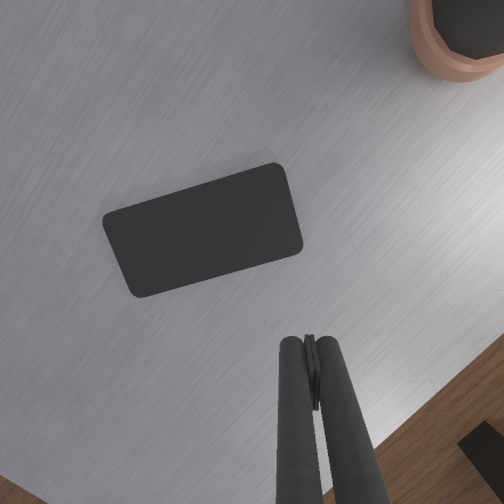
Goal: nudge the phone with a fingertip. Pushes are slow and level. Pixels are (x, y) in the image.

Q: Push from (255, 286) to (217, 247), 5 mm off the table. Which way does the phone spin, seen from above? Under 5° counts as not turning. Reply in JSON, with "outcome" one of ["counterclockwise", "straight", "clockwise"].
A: {"outcome": "straight"}
